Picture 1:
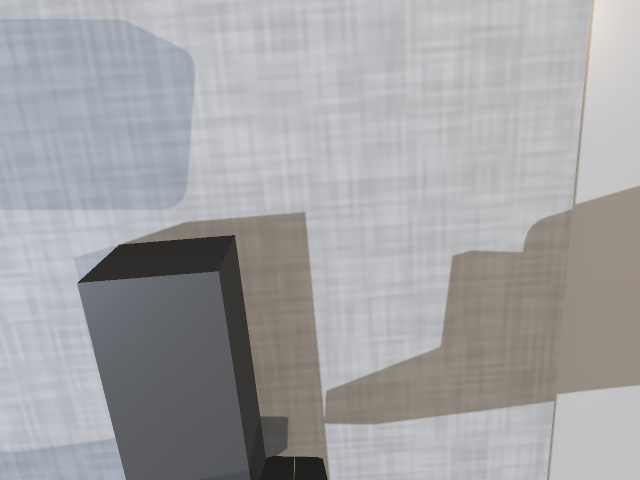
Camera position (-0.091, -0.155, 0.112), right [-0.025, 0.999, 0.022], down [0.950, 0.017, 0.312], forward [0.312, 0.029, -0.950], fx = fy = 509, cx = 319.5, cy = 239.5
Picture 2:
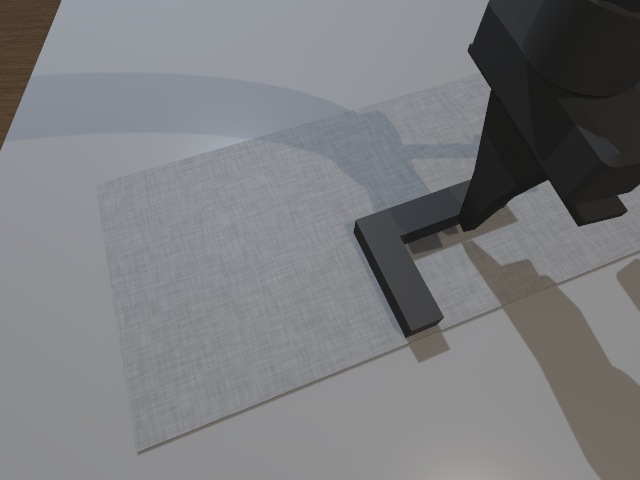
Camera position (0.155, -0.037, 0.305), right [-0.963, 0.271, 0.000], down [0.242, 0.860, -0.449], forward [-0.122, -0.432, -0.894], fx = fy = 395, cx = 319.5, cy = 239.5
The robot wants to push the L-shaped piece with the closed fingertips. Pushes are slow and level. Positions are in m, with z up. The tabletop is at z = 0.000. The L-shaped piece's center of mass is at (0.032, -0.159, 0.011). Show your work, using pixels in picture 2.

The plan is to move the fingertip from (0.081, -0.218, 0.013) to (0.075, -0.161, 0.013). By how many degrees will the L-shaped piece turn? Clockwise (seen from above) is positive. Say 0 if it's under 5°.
Center of mass: (423, 237)
Path: (345, 192) to (372, 246)
Looking along the push, its line passes 0.043 m right of the center of mass.
Pushing on the right turns it counterclockwise.
Answer: -18
